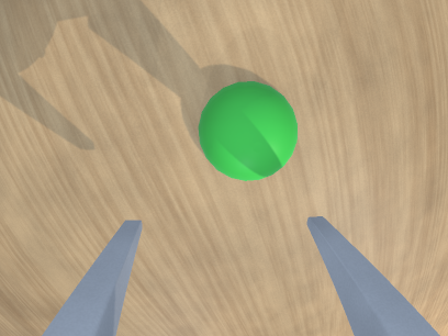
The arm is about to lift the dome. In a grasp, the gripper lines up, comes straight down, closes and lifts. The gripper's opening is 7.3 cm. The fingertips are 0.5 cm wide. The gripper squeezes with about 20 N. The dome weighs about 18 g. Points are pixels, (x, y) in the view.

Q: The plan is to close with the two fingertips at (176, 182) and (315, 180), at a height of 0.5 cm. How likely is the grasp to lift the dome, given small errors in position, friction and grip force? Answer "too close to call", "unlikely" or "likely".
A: unlikely
